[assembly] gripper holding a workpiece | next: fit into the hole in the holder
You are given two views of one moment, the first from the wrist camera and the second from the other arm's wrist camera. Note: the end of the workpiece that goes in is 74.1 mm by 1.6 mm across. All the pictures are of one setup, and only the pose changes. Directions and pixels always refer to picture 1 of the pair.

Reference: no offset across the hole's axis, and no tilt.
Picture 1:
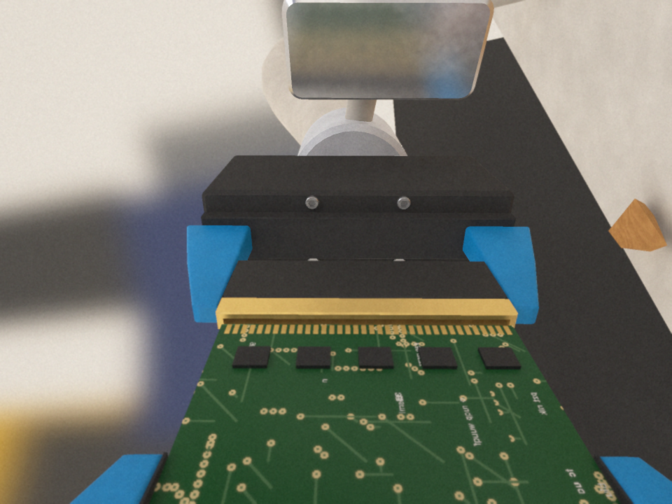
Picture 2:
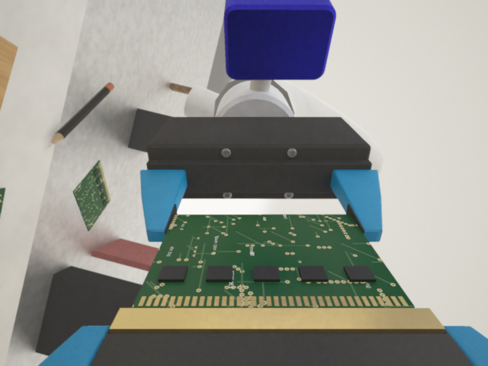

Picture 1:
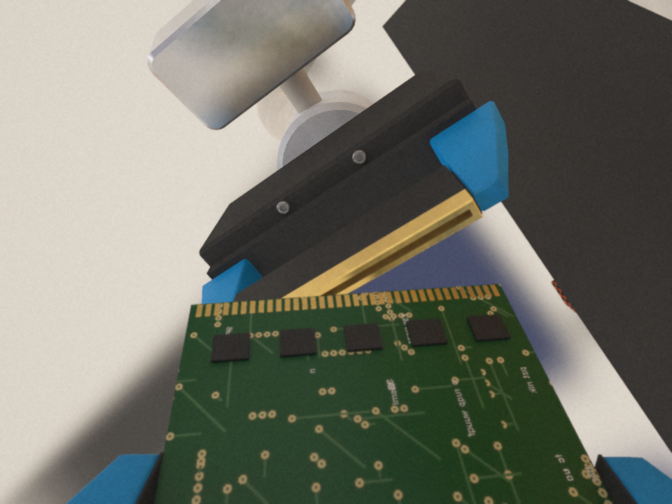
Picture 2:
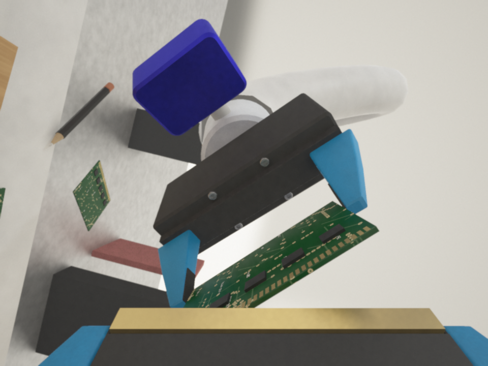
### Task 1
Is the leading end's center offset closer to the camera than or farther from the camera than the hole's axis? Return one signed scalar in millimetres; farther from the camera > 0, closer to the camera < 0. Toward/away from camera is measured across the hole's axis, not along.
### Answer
-1.6
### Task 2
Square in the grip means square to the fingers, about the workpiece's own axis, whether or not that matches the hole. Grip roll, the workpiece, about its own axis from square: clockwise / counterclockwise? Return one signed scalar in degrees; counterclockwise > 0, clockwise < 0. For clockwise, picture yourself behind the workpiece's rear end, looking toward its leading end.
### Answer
-1
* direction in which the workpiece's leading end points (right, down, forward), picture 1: [-0.10, -0.69, 0.72]

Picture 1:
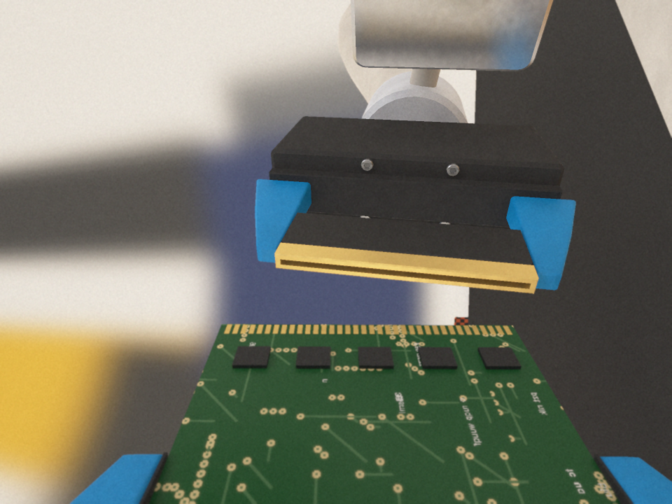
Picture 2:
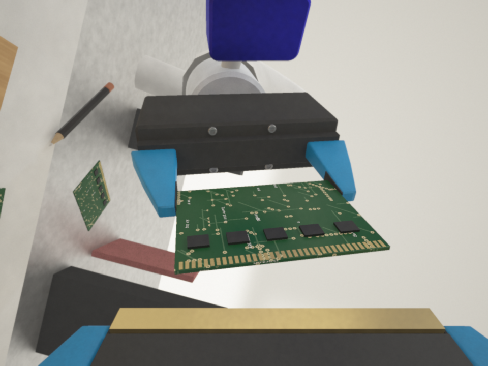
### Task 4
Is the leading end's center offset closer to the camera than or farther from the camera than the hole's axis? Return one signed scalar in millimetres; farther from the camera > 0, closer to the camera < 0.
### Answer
+0.7
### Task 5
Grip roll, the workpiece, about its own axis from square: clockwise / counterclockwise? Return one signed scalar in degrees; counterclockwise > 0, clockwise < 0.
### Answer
0
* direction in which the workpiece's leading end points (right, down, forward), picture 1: [0.00, -0.45, 0.89]

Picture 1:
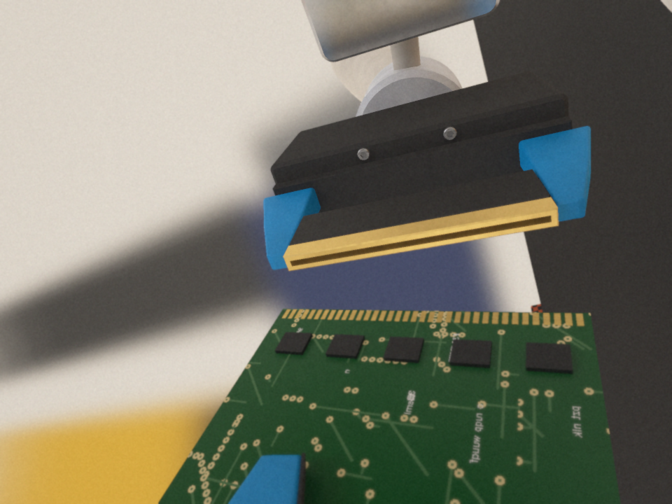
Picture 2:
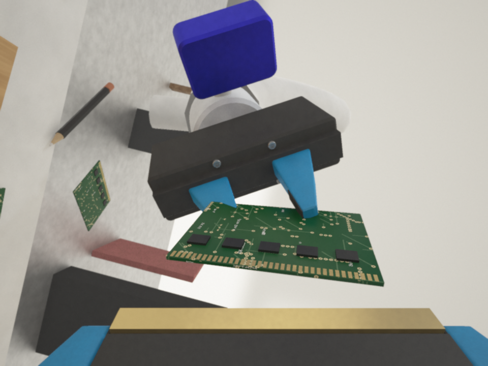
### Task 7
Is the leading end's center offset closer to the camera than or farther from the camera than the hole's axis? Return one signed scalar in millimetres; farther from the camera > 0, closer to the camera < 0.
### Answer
+5.0
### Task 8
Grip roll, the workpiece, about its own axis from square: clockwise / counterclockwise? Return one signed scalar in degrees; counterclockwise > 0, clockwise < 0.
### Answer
+18
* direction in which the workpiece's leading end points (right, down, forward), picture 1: [0.34, -0.57, 0.75]

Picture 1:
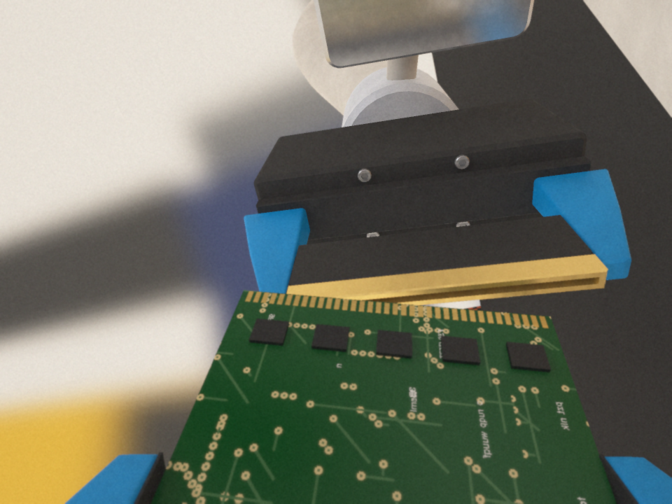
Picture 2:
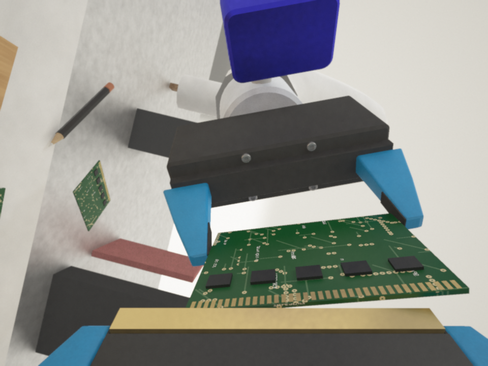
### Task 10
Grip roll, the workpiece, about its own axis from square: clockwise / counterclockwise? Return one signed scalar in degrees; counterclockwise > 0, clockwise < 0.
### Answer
+1
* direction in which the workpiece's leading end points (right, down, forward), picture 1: [0.13, -0.62, 0.77]

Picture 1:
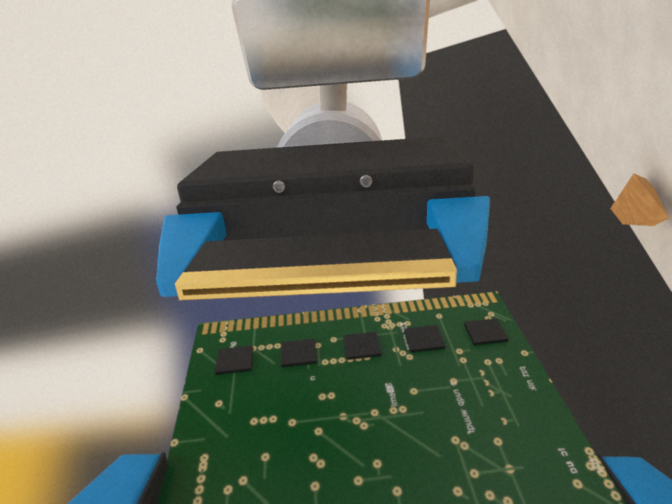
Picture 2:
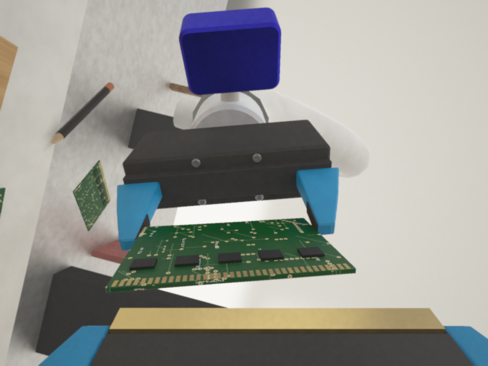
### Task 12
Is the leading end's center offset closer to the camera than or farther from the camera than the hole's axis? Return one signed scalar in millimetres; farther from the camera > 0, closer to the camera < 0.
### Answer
-2.0
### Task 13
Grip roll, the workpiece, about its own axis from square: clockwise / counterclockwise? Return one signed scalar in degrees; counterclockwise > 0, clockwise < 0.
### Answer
+3
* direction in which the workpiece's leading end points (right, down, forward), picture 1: [-0.10, -0.59, 0.80]
